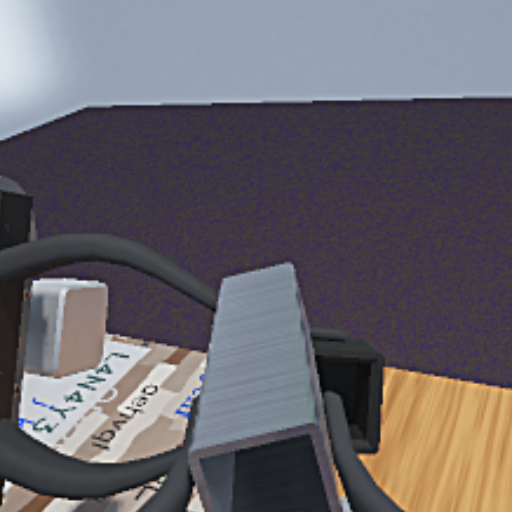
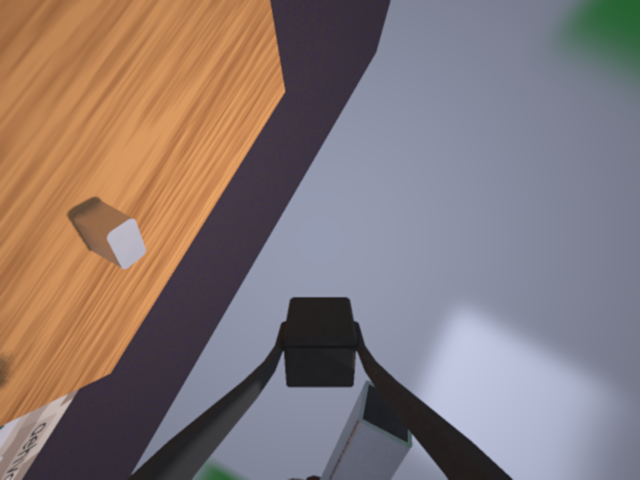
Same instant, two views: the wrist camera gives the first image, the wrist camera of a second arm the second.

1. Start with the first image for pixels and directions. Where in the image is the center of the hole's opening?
[332, 401]
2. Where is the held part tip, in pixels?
[265, 304]
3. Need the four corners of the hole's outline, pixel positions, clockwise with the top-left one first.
[296, 359], [372, 364], [367, 442], [291, 437]
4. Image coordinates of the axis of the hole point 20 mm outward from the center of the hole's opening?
[346, 422]
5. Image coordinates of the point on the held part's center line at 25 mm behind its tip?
[265, 344]
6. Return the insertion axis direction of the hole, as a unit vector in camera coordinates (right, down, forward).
[-0.06, 0.06, 1.00]
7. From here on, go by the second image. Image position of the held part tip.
[386, 410]
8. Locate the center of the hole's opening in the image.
[320, 359]
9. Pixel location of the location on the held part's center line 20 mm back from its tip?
[369, 443]
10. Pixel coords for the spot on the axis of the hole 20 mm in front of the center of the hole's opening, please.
[320, 390]
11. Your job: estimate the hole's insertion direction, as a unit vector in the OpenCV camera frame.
[0.00, -0.92, -0.39]
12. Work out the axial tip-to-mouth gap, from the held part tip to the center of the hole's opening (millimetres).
4 mm
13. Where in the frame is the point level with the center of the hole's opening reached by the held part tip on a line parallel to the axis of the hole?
[387, 403]
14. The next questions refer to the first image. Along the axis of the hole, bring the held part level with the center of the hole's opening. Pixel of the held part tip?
[264, 302]
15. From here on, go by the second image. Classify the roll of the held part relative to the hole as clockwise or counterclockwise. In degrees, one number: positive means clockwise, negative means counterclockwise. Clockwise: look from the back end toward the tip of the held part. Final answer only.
-19
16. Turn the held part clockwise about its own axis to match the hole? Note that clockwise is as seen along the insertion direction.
yes
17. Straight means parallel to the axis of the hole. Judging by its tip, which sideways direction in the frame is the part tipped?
Right
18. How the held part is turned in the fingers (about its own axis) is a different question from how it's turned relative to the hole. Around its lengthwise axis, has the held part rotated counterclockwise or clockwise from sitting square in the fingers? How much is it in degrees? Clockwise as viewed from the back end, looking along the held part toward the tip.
counterclockwise, 13 degrees
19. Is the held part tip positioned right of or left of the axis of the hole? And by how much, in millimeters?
right, 29 mm
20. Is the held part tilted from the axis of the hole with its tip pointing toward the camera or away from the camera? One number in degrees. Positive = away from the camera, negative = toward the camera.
4
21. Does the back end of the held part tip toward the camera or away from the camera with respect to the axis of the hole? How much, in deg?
toward, 4 degrees
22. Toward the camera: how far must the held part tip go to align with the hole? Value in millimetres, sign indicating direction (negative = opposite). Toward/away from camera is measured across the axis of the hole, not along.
-16
